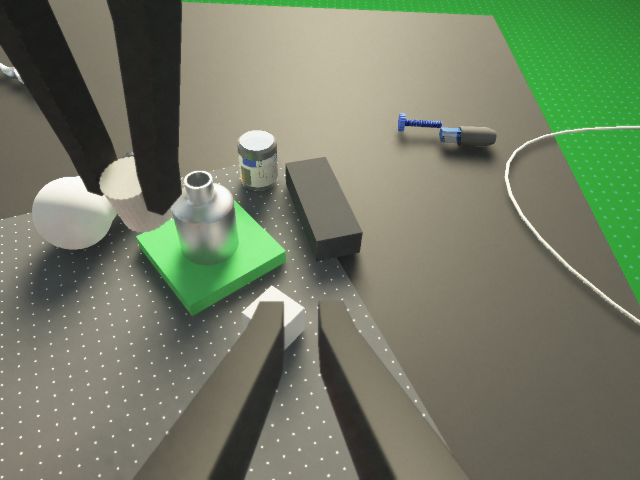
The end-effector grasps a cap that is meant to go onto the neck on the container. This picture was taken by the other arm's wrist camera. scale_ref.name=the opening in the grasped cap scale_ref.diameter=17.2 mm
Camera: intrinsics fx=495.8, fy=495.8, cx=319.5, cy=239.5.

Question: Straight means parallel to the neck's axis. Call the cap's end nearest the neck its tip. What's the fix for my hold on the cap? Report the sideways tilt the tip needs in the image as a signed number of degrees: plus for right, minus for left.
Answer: -8°

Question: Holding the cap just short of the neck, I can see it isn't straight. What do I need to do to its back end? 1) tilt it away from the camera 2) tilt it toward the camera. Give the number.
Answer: 1

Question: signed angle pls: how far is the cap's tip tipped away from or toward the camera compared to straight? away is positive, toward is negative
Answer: +10°

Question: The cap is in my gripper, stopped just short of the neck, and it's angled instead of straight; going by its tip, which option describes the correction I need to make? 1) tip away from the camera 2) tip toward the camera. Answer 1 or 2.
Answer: 2

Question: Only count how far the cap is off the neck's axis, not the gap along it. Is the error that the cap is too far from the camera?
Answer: No

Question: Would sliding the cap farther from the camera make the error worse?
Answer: No

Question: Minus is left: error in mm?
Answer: -28 mm
